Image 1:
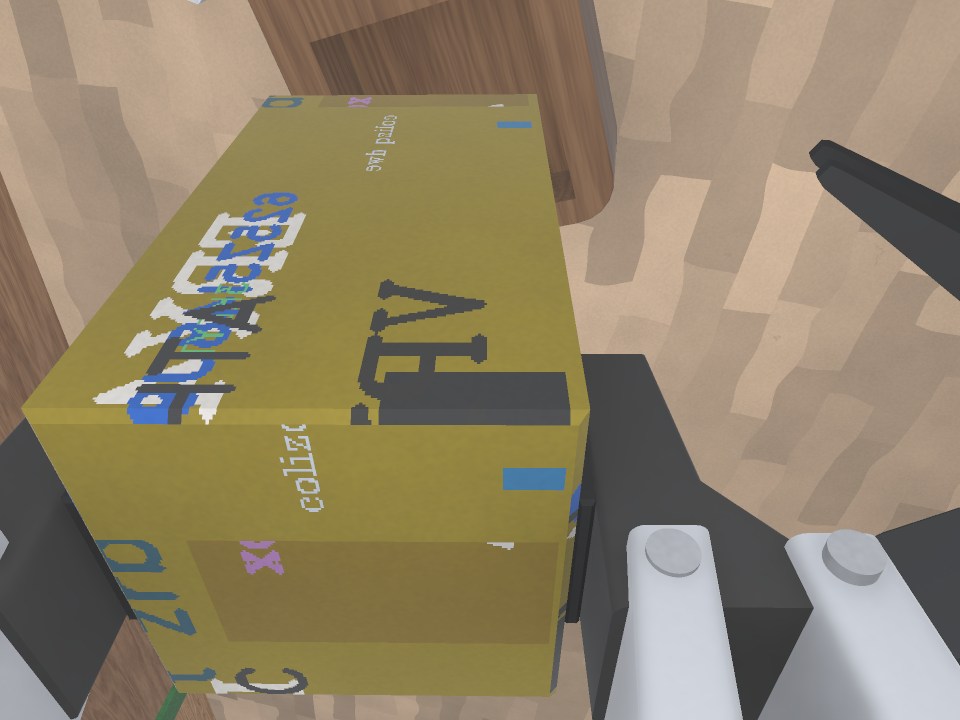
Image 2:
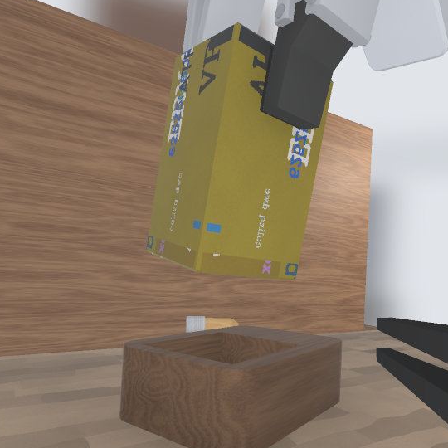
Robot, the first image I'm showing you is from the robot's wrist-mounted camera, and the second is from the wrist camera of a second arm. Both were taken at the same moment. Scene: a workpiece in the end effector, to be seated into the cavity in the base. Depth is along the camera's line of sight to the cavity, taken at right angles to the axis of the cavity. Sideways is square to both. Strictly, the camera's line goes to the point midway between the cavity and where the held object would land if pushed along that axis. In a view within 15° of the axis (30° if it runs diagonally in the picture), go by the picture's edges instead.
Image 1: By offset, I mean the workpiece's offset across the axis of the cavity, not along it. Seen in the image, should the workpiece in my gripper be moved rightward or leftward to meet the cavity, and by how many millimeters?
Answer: Leftward, 2.5 mm
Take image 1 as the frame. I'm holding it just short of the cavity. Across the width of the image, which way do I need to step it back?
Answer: To the left.
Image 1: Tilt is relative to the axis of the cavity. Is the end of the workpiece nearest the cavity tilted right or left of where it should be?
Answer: left
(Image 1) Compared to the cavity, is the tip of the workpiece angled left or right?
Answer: Left.
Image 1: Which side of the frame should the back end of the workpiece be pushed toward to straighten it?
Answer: Left
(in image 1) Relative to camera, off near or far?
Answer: Far
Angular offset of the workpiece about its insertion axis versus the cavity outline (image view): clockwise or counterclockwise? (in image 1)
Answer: clockwise
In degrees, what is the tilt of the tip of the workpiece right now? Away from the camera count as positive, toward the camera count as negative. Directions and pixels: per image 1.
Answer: +7°
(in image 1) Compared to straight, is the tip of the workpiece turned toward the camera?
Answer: No
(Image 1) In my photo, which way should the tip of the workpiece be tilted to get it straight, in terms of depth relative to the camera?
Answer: Toward the camera
